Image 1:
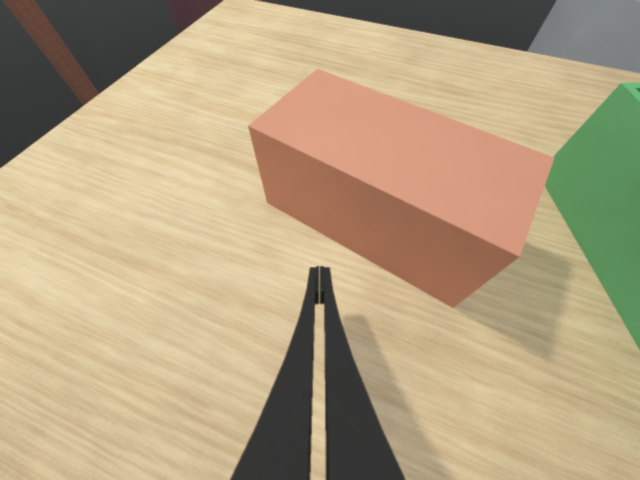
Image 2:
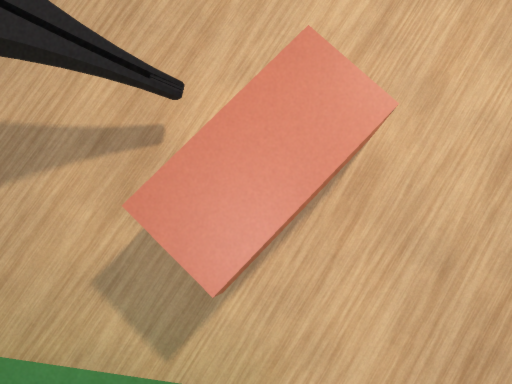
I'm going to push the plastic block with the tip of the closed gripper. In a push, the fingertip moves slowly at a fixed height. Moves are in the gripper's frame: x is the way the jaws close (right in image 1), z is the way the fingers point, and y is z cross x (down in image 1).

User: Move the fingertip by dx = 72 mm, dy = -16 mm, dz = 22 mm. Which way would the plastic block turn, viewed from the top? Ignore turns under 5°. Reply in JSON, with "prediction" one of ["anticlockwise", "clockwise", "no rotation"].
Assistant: {"prediction": "anticlockwise"}

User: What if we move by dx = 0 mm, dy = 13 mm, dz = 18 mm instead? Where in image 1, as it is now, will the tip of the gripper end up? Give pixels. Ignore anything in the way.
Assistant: [319, 277]
